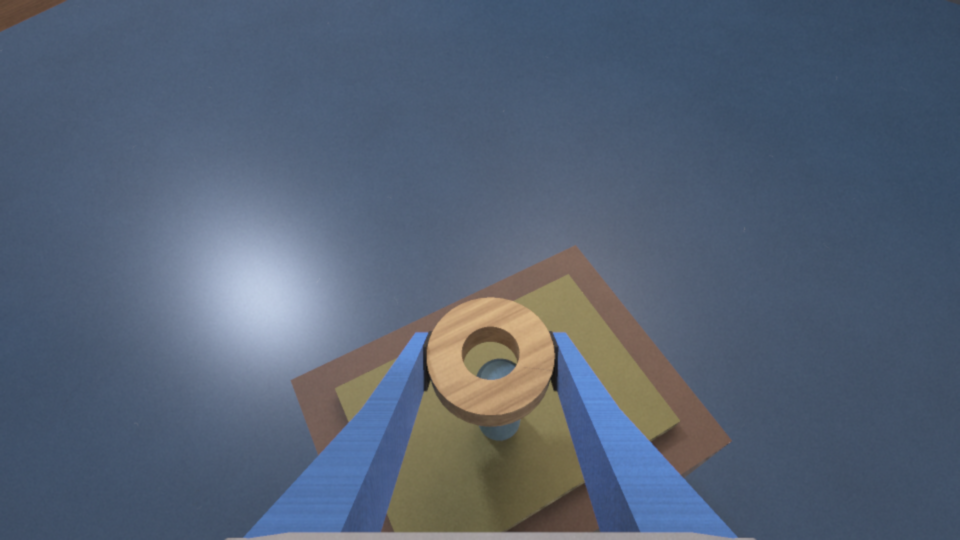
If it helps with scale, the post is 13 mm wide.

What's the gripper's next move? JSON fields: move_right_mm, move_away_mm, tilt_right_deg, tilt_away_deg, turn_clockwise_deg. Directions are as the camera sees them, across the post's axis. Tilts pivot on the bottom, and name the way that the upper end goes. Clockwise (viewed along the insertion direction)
{"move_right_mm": 2.7, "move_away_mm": -3.4, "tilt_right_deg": 0, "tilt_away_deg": 0, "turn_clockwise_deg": 0}
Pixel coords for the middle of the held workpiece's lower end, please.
[490, 366]
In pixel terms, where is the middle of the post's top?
[500, 379]
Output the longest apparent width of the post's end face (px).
40
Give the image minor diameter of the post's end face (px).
38
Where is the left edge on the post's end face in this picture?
[480, 379]
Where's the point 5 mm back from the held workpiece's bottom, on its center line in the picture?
[490, 359]
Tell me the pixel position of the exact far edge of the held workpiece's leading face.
[491, 313]
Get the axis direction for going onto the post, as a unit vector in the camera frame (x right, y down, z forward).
[0.00, 0.55, 0.83]
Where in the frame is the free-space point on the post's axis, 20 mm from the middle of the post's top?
[501, 345]
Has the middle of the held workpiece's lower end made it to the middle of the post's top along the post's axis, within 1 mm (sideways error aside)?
Yes
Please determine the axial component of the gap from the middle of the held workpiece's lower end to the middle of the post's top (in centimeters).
0.02
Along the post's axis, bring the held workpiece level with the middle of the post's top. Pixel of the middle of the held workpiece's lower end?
[490, 367]
